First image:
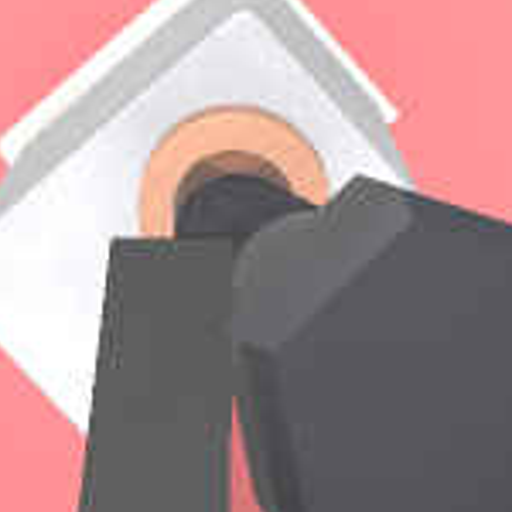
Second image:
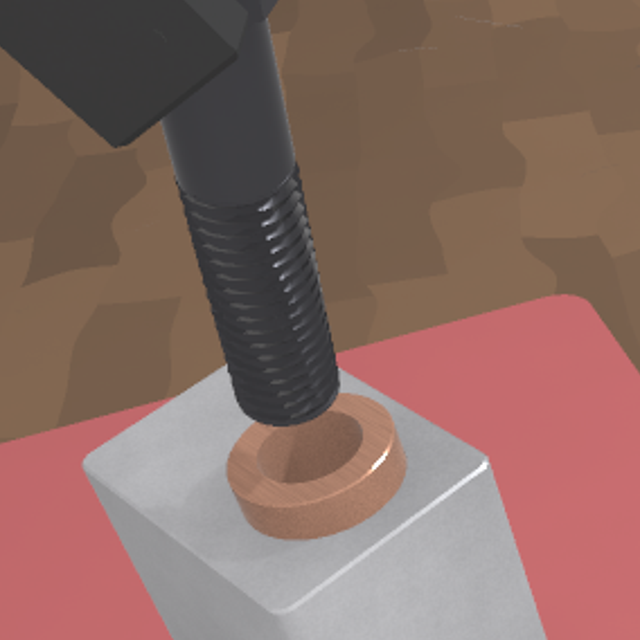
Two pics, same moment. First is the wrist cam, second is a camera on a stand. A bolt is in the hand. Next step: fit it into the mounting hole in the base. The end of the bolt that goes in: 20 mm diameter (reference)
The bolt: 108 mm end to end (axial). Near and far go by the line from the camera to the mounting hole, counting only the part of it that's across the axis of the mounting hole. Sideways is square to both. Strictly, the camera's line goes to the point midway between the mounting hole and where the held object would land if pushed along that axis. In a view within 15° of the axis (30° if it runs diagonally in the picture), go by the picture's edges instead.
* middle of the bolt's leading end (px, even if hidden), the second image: (288,389)
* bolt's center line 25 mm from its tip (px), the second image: (265,294)
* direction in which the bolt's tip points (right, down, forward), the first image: [-0.14, -0.01, 0.99]
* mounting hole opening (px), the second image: (309,446)
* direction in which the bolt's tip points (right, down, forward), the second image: [-0.01, 0.63, 0.78]
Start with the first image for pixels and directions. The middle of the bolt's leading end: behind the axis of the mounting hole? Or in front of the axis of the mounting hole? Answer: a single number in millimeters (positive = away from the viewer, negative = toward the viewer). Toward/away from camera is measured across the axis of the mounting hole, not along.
0
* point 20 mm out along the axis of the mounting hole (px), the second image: (276,365)
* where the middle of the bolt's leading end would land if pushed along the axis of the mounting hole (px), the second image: (311,446)
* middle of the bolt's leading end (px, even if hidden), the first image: (233,232)
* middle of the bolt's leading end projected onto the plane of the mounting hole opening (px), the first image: (234,207)
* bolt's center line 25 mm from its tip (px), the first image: (262,255)
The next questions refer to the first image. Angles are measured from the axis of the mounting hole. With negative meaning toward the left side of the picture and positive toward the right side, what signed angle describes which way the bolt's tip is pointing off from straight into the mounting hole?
-10°
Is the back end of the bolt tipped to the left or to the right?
right
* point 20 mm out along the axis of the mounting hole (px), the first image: (233,246)
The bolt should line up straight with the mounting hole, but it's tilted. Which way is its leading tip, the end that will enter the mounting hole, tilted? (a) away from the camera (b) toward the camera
a
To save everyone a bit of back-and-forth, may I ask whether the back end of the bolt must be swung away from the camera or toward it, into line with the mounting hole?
Away
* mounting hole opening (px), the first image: (234,209)
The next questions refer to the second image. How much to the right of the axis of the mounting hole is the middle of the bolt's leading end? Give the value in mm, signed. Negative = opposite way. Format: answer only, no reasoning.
0
